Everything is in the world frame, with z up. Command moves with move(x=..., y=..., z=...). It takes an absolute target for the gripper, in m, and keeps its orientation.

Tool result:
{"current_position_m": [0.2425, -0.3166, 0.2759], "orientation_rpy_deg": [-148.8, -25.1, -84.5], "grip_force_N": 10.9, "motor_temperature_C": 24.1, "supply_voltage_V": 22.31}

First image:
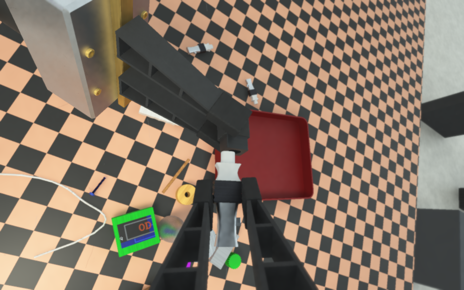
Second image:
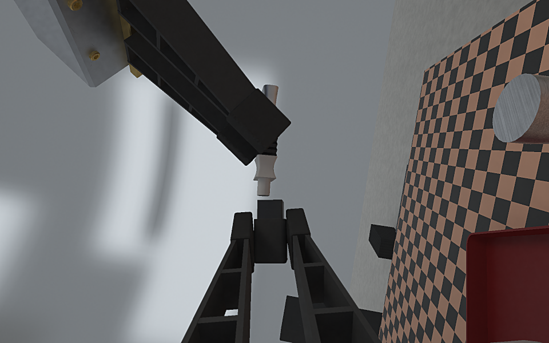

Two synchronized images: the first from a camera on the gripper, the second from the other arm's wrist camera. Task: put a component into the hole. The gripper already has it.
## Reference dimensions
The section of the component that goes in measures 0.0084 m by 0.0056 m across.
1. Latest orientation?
[-148.8, -25.1, -84.5]
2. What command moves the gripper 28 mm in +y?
move(x=0.2425, y=-0.2886, z=0.2759)
